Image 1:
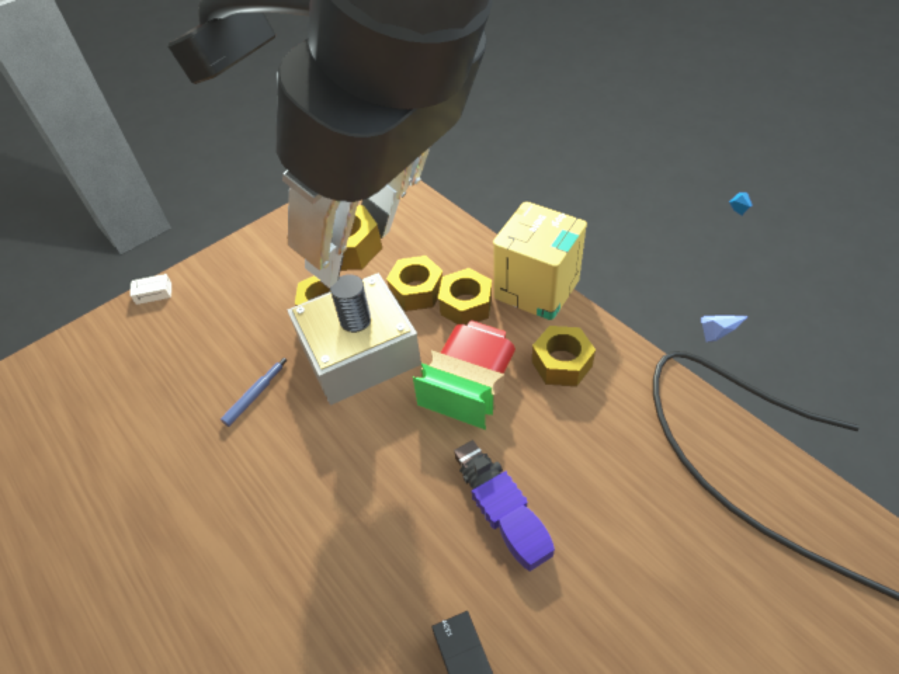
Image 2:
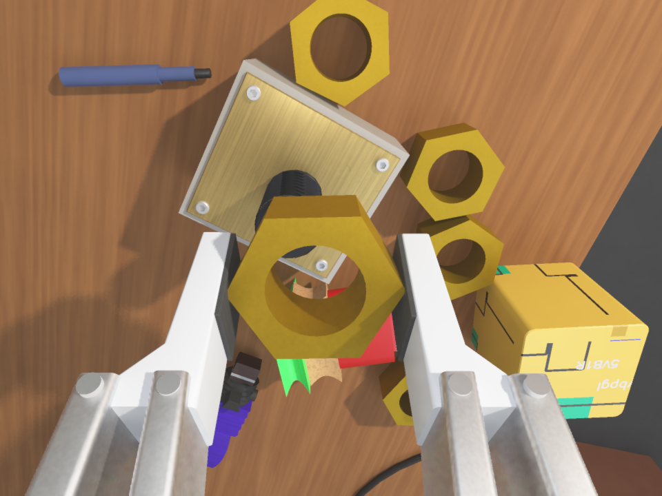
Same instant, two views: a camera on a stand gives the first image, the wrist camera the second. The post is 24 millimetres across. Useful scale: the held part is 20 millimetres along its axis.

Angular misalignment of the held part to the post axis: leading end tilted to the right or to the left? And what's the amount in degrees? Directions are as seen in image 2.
Right, 1 degree

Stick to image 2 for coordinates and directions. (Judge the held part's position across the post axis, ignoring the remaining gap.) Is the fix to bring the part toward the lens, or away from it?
Away from the lens, 1.2 mm.

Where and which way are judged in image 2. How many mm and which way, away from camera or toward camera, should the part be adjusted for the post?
1.2 mm away from the camera.

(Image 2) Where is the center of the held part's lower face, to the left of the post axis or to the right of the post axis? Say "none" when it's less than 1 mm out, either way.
Right

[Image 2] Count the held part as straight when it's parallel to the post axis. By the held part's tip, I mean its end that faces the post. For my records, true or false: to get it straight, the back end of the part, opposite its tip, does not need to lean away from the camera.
False

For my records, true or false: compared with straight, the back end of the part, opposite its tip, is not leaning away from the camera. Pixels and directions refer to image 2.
True
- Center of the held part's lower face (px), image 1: (349, 250)
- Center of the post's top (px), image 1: (346, 286)
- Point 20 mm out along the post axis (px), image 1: (341, 265)
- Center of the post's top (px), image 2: (288, 228)
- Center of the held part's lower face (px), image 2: (316, 260)
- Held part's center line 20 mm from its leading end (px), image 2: (315, 292)
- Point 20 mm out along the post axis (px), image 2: (283, 253)
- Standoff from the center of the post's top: 24.9 mm
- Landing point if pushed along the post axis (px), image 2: (317, 228)
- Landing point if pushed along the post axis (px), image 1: (356, 276)
